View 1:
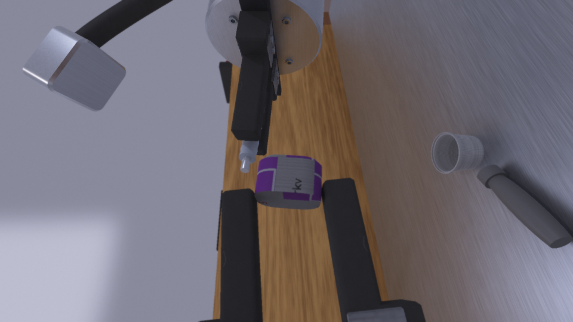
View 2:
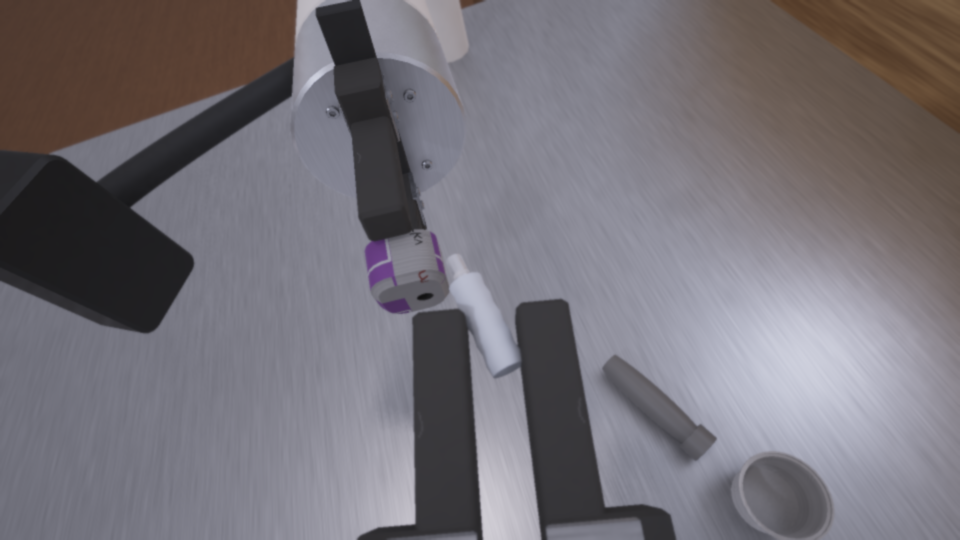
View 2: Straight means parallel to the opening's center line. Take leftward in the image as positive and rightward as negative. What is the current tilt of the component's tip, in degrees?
11°
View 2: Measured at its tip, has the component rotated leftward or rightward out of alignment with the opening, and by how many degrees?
Leftward, 11°
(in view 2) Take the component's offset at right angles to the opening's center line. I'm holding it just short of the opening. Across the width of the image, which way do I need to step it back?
To the left.
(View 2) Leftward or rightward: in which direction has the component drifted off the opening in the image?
Rightward
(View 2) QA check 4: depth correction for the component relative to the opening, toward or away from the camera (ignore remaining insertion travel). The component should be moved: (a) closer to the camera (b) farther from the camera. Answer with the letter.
b
